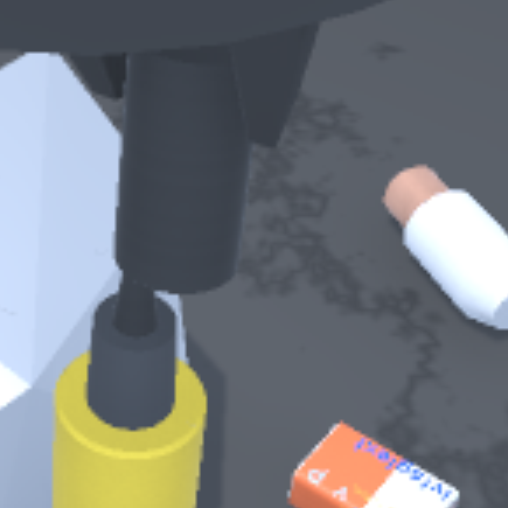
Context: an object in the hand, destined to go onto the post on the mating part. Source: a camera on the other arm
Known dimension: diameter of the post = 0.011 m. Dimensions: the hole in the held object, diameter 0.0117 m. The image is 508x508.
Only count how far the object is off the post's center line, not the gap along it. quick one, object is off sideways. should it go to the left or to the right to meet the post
to the left
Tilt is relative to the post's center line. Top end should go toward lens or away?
toward
